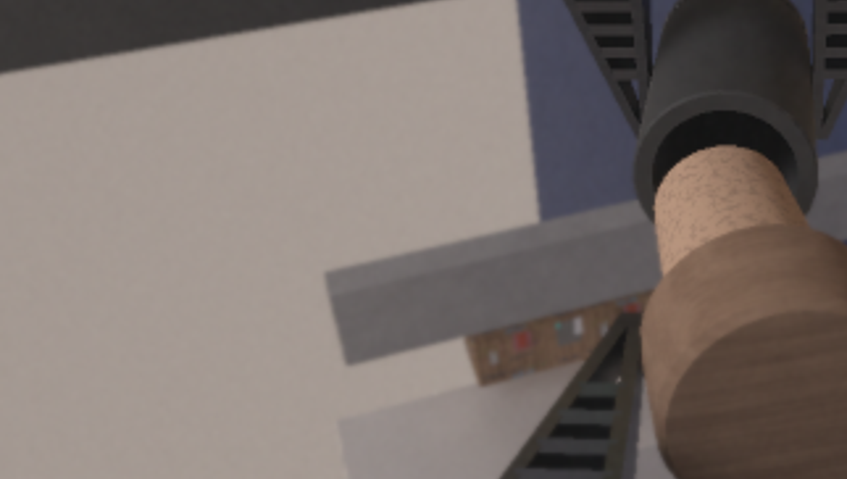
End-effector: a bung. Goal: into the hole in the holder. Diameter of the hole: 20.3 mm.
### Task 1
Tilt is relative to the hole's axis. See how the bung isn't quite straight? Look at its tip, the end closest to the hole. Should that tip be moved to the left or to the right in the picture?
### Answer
Right

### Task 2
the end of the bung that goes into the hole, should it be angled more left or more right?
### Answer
right

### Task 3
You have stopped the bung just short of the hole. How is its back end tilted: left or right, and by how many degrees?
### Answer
Right, 11°
